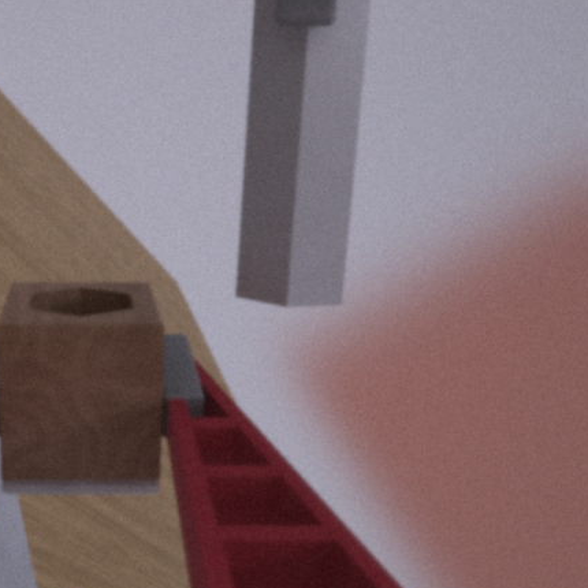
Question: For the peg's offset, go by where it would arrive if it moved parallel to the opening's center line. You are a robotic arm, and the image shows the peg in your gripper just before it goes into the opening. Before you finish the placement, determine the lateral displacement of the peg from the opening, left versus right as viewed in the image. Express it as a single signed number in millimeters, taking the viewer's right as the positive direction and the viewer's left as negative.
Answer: +32.9 mm
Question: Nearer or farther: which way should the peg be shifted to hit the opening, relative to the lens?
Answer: Nearer
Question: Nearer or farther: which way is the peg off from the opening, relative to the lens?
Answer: Farther
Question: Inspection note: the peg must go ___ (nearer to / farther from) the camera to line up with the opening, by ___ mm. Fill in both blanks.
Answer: Nearer to, 4.6 mm
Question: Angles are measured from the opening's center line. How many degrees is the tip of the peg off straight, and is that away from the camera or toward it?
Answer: 2°, toward the camera
